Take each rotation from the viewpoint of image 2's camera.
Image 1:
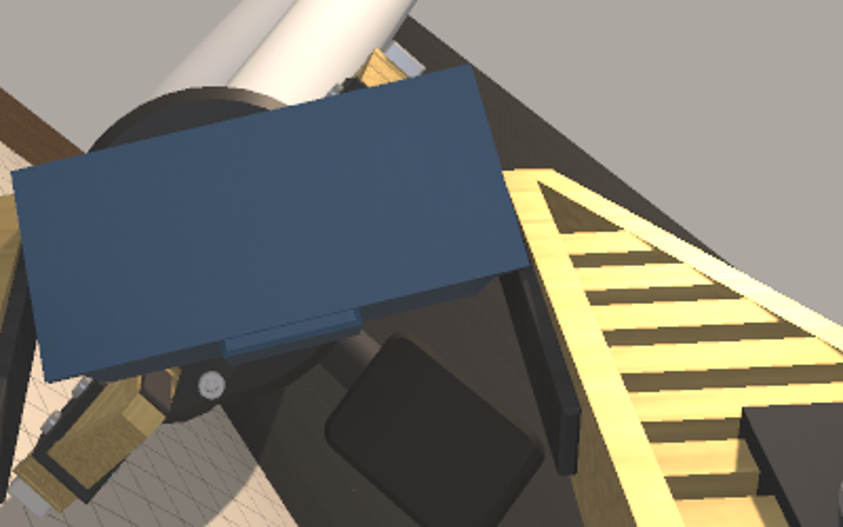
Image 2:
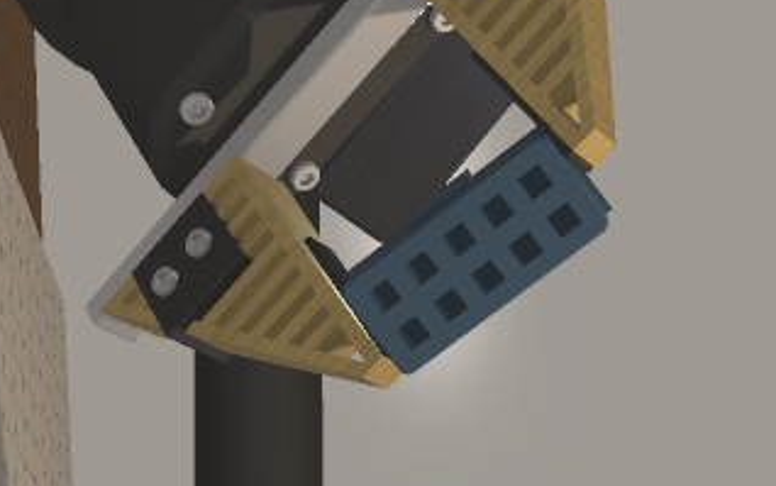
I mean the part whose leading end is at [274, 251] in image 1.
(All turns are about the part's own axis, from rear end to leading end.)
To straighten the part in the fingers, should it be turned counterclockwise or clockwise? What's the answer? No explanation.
Counterclockwise
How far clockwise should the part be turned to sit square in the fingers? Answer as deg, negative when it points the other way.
-10
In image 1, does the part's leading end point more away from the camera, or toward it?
Away
